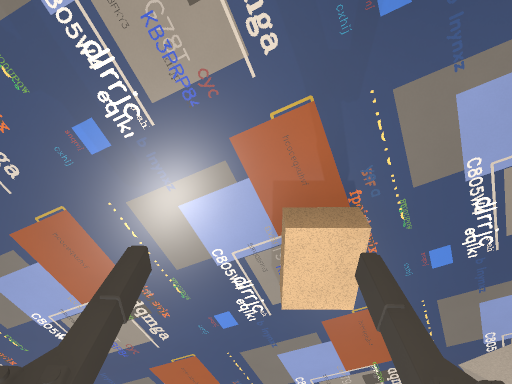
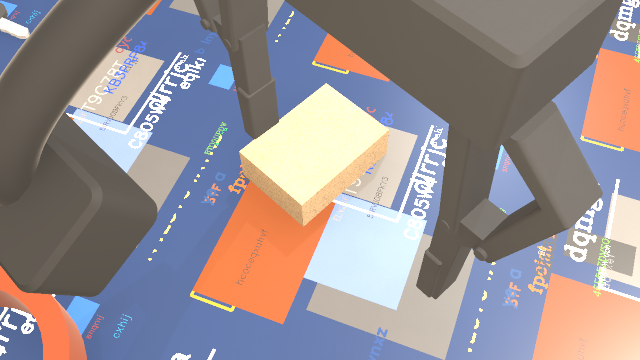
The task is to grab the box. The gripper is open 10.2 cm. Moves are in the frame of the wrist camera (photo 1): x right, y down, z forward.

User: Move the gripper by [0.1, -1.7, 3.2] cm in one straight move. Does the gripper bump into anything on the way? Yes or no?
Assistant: Yes

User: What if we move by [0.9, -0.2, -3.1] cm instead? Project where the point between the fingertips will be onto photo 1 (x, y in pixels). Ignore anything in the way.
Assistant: [275, 277]

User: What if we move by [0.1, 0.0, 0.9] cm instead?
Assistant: [255, 257]

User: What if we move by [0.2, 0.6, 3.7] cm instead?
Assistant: [256, 255]
